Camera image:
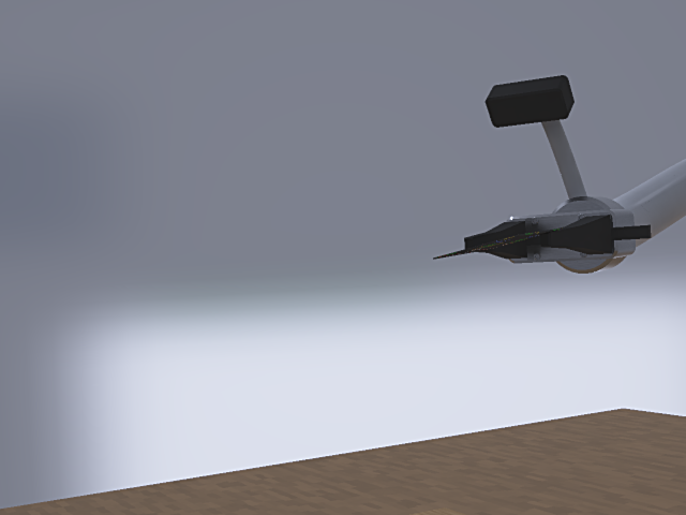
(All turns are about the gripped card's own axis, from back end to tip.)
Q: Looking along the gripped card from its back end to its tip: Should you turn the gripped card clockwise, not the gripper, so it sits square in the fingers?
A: No

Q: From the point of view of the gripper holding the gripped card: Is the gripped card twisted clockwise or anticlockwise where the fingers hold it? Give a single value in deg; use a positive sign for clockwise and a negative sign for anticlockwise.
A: 11
